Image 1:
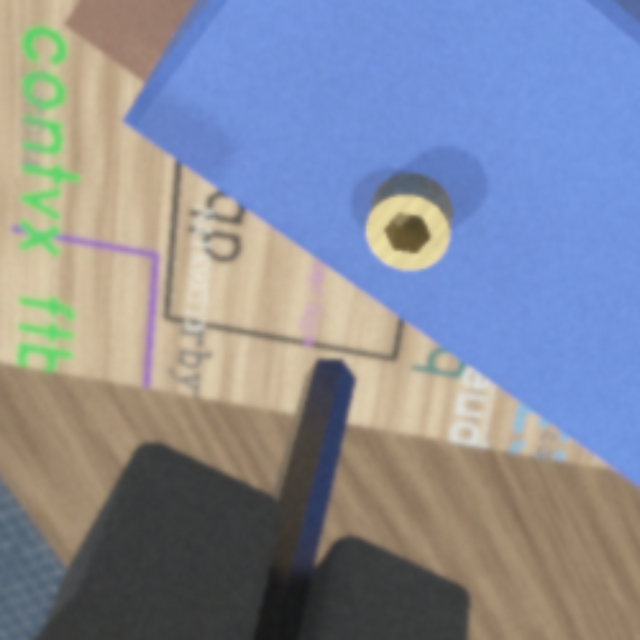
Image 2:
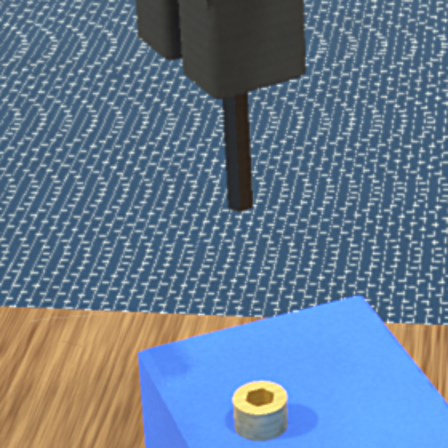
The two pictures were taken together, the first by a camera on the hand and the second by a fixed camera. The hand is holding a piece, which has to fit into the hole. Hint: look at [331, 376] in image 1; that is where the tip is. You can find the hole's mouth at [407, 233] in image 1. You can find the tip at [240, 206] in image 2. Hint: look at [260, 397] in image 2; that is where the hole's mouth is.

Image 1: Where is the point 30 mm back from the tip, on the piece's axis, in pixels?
[268, 627]
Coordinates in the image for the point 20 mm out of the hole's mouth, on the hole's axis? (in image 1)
[387, 340]
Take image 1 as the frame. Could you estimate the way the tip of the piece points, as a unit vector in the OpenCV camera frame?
[0.02, -0.56, 0.83]
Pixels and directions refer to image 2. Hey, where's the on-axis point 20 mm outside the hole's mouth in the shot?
[254, 280]
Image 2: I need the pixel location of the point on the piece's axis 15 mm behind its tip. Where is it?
[236, 110]
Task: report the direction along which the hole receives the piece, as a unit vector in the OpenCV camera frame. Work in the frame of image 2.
[0.02, 0.91, 0.42]
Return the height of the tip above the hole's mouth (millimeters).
29.9 mm
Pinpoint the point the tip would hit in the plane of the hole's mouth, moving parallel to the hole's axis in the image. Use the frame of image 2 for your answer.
[249, 381]
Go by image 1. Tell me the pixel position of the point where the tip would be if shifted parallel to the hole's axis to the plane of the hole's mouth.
[371, 208]
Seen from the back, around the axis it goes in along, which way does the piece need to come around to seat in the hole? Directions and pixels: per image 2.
Clockwise
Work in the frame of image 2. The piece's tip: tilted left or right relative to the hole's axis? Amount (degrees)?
0°
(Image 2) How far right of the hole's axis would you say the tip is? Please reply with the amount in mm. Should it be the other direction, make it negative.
-1.5
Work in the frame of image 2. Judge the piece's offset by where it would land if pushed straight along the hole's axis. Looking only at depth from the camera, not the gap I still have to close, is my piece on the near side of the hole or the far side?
It's on the far side.
